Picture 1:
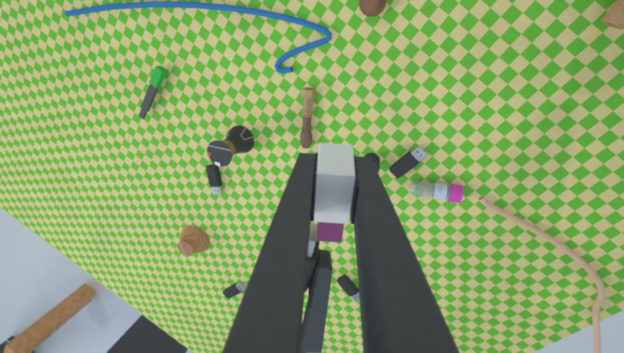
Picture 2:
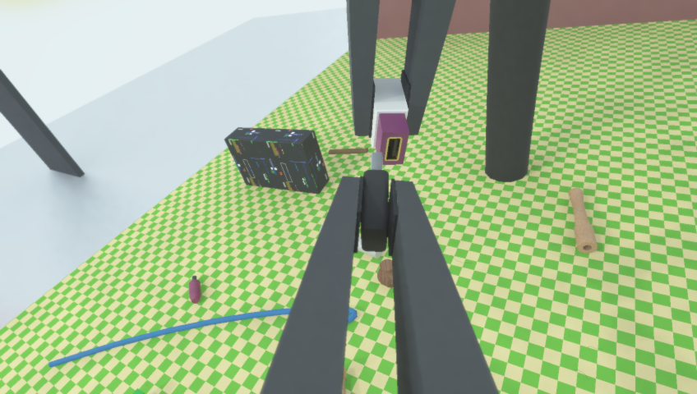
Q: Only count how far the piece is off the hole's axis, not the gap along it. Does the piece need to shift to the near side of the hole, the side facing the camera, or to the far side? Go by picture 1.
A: near
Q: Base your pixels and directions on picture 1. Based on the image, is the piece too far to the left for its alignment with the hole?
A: Yes
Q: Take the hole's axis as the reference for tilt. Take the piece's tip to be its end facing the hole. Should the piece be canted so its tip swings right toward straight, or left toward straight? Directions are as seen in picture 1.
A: Left
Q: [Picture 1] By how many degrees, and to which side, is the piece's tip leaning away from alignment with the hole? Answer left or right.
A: 8 degrees, right
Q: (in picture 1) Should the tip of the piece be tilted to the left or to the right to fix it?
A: The tip should be tilted to the left.
